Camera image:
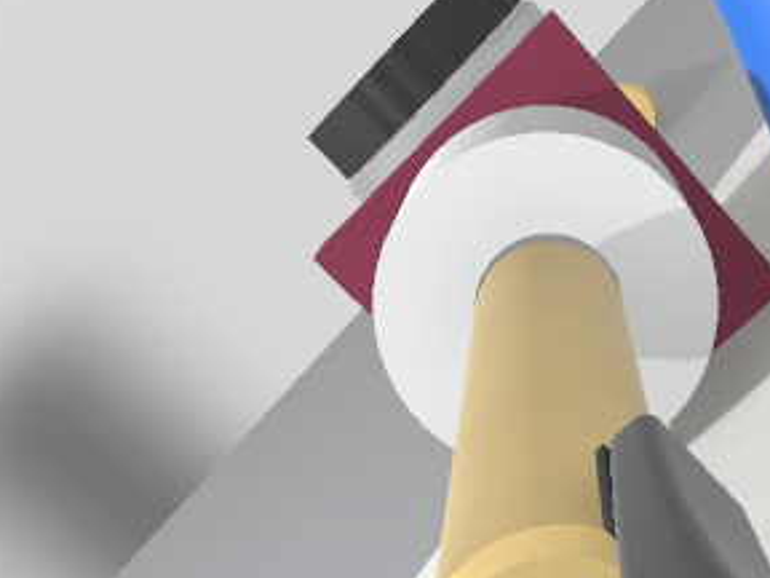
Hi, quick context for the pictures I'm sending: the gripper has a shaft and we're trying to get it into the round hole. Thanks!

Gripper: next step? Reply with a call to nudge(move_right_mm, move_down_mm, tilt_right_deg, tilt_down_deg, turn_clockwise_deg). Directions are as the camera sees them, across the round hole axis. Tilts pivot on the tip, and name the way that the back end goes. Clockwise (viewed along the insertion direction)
nudge(0.0, -0.1, 0, 0, 0)

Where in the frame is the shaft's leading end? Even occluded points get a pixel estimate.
(549, 314)

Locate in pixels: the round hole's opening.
(549, 308)

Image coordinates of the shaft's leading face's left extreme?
(487, 314)

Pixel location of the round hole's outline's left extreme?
(474, 308)

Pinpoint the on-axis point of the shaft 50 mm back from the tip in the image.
(553, 413)

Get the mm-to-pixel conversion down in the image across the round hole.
5.9

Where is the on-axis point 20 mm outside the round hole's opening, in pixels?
(550, 341)

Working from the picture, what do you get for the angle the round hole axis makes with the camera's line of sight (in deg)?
14°

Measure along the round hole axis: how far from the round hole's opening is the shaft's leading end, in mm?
Hard to tell when looking along the axis: probably 0 to 18 mm. A side view would settle it.

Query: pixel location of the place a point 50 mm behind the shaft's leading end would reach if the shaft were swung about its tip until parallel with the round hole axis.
(551, 411)

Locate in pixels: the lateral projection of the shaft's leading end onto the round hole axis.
(549, 313)

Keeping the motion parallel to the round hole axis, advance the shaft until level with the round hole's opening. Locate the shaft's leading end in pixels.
(548, 309)

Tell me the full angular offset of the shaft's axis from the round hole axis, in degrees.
0°
